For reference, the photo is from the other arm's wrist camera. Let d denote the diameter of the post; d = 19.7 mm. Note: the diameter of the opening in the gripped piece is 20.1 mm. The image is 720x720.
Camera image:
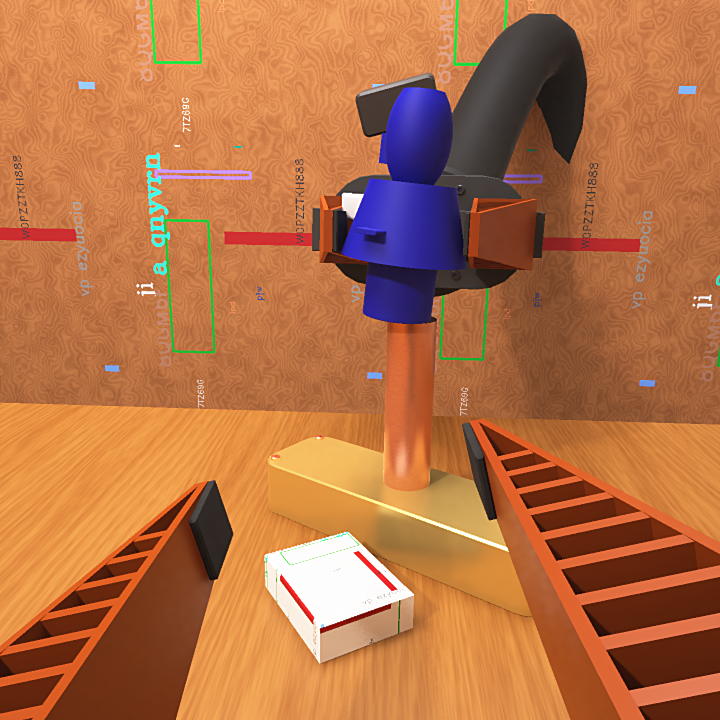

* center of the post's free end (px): [412, 318]
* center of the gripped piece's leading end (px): [396, 316]
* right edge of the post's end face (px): [437, 319]
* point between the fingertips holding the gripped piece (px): [399, 232]
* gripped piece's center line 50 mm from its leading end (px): [413, 184]
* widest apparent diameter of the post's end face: 50 px
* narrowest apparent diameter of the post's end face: 10 px
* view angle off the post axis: 79°
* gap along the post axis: 1.4 mm
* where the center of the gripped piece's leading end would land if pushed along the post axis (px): [396, 319]
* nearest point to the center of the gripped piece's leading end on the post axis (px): [412, 315]

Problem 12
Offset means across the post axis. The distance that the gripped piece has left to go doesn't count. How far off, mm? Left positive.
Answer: 6.1 mm

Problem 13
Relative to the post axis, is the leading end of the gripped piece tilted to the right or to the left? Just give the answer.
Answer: left

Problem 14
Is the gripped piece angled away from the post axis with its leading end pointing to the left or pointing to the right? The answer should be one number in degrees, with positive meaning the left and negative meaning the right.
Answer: 5
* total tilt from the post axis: 5°
